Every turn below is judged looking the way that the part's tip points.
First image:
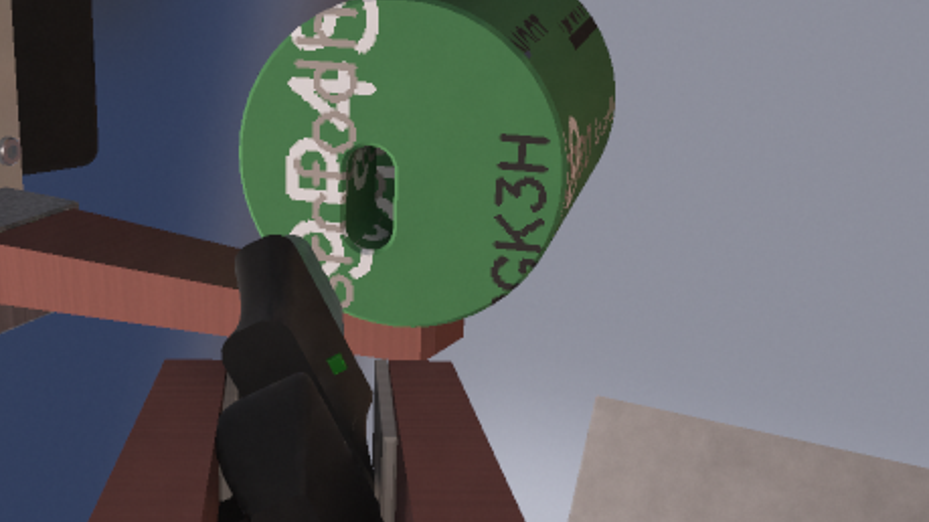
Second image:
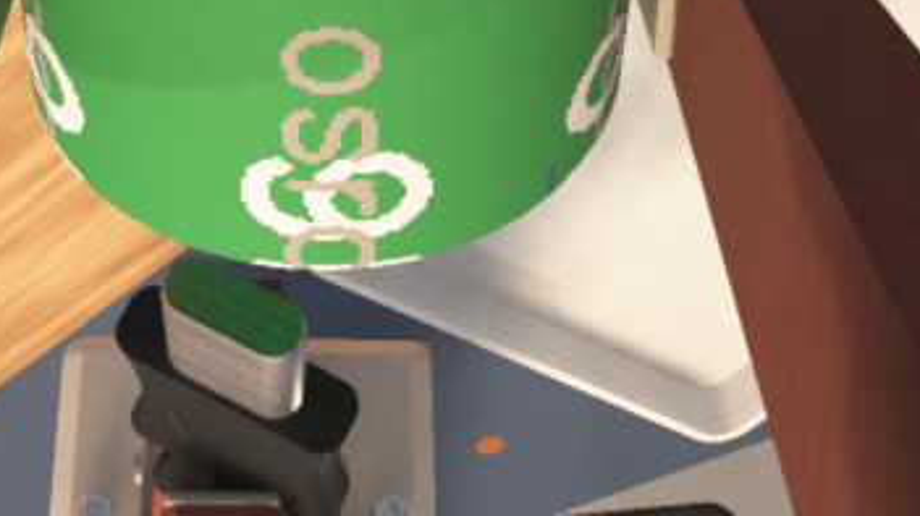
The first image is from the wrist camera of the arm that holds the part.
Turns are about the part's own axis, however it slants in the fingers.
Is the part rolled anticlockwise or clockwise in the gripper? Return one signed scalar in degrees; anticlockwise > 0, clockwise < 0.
27
